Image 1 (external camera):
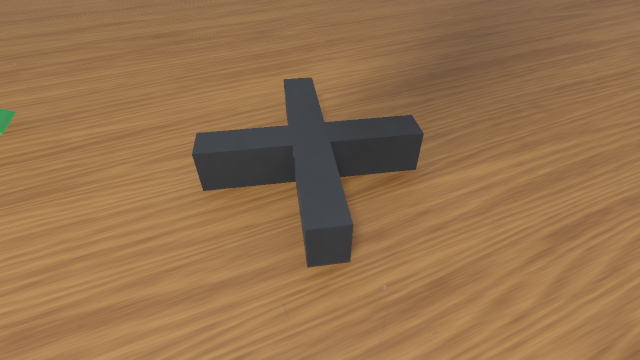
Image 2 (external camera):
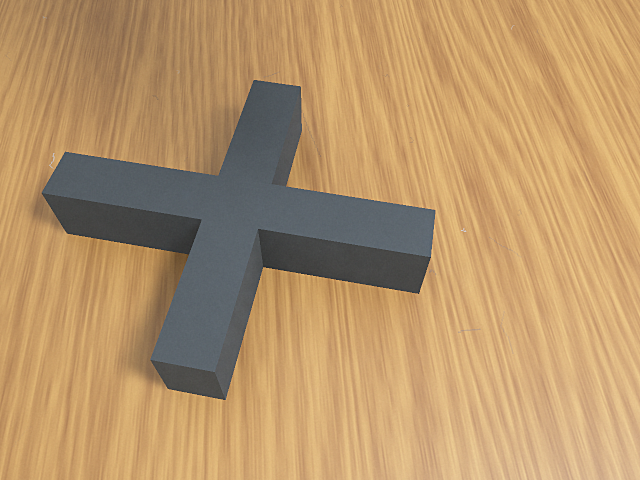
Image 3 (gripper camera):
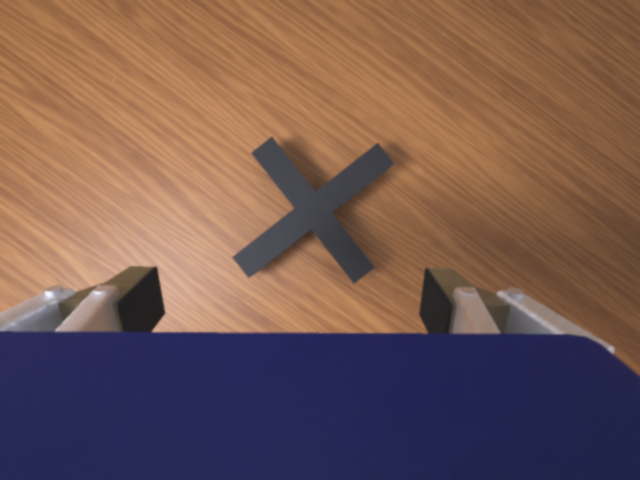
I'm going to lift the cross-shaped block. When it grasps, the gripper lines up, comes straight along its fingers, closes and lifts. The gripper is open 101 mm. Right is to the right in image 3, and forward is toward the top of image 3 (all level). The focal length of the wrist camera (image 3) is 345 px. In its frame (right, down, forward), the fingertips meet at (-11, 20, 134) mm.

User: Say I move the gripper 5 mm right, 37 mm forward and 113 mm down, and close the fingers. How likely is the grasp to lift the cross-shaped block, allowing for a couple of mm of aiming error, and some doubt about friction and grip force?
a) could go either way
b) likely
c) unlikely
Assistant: a

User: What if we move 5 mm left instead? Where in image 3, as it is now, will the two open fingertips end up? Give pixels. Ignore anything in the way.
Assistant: (149, 290) and (409, 291)

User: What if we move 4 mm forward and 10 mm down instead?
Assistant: (172, 276) and (414, 277)

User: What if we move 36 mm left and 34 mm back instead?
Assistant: (70, 378) and (330, 379)

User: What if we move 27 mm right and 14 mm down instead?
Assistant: (239, 285) and (474, 286)
